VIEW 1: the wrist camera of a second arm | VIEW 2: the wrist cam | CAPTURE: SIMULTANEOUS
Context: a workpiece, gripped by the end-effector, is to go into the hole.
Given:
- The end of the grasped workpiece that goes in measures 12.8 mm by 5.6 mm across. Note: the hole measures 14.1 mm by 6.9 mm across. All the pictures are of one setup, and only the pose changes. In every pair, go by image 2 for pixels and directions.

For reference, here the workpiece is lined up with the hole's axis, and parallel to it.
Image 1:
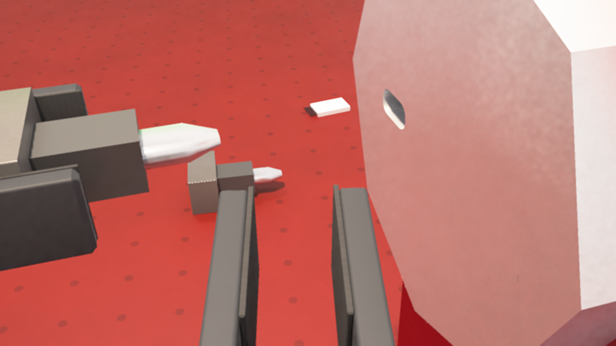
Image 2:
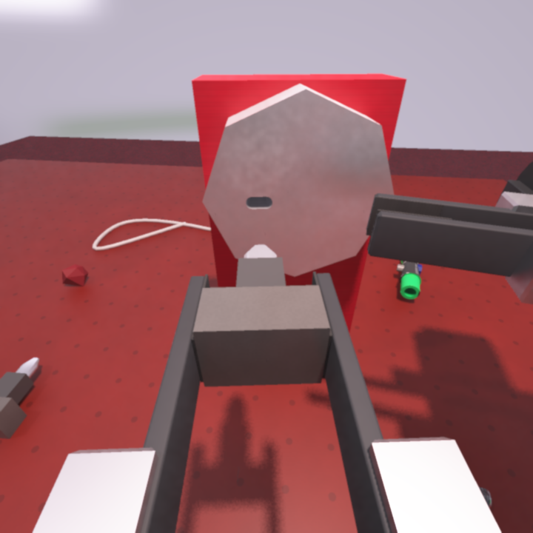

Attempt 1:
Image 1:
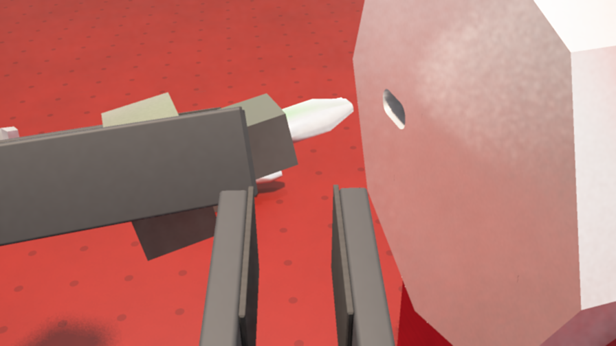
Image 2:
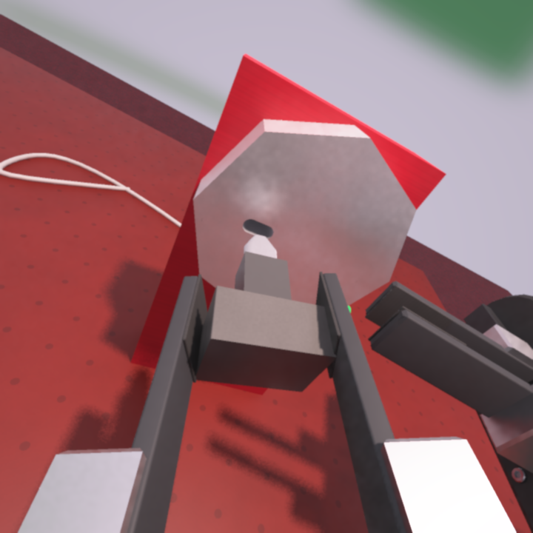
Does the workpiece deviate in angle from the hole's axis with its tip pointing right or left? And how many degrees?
0 degrees
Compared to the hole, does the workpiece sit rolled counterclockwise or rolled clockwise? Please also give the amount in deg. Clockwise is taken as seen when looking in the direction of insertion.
7 degrees counterclockwise
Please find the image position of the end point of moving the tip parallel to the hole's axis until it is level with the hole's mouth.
(259, 223)
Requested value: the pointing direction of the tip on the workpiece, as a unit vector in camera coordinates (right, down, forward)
[-0.03, -0.71, 0.70]

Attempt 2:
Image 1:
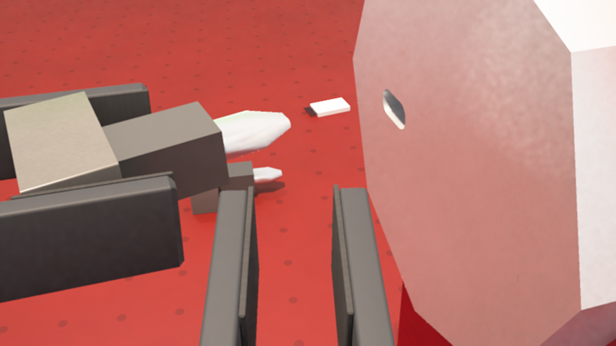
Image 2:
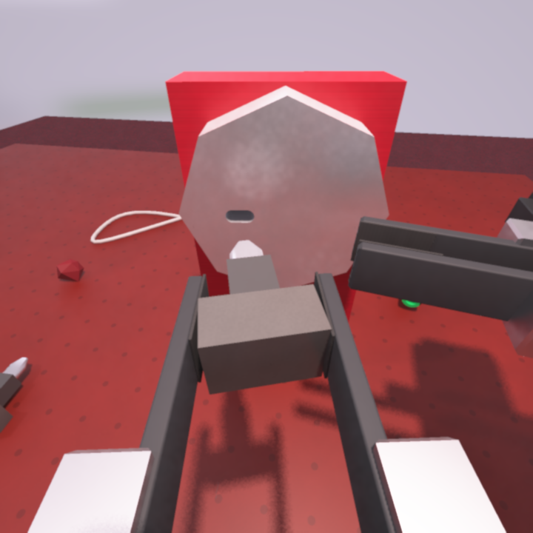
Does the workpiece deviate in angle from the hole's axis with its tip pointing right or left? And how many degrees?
11 degrees left
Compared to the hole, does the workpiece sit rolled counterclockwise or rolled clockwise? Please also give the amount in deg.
0 degrees
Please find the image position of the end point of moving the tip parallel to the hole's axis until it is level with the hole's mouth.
(248, 209)
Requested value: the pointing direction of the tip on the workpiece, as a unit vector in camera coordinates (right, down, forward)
[-0.17, -0.64, 0.75]
